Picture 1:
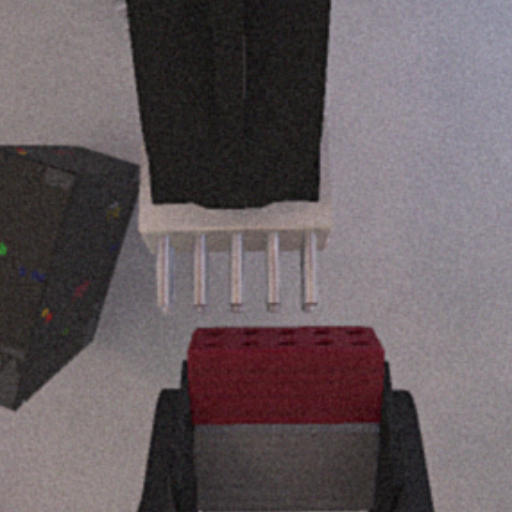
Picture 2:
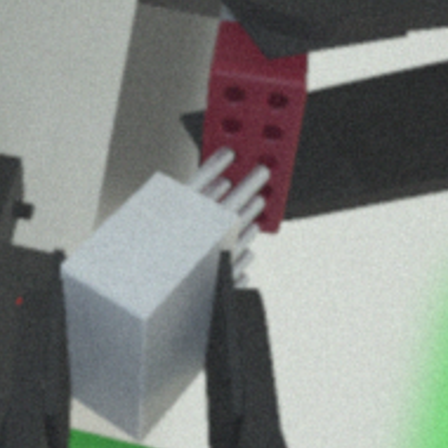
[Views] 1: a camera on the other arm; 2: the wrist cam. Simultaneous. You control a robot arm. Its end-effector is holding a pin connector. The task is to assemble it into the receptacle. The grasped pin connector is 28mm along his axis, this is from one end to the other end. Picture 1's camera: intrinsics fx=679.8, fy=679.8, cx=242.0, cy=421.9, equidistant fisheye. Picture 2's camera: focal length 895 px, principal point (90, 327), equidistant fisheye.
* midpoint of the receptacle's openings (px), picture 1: (285, 336)
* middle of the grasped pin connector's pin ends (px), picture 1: (237, 308)
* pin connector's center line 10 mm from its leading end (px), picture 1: (236, 240)
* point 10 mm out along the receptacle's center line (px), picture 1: (285, 267)
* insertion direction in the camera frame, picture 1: [0.02, 0.91, 0.41]
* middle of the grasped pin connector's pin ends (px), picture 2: (236, 219)
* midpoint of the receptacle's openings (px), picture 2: (247, 160)
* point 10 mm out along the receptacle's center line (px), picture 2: (238, 217)
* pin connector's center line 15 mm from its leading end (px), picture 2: (168, 292)
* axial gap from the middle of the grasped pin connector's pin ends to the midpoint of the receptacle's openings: 4 mm
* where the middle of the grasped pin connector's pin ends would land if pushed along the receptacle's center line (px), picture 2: (239, 196)
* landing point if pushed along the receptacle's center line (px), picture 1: (238, 336)
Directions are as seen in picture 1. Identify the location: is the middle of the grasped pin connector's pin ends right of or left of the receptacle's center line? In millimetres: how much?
7 mm left
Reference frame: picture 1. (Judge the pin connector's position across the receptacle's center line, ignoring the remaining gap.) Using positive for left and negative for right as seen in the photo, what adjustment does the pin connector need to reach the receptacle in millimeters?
-7 mm
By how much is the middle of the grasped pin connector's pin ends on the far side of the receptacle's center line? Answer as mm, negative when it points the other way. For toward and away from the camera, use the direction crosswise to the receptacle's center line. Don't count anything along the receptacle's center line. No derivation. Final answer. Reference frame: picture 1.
0
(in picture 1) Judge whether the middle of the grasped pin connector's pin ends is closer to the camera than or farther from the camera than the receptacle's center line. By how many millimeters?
0 mm
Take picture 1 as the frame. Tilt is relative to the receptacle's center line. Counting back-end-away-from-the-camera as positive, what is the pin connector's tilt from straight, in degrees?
26 degrees
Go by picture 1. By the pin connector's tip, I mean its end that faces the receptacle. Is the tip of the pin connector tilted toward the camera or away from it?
toward
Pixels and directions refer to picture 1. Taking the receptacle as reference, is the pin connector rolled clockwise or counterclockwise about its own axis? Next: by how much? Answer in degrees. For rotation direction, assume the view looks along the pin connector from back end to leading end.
0 degrees
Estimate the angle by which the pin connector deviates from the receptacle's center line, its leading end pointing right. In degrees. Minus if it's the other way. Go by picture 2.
26
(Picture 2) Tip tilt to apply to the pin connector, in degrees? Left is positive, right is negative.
+26°
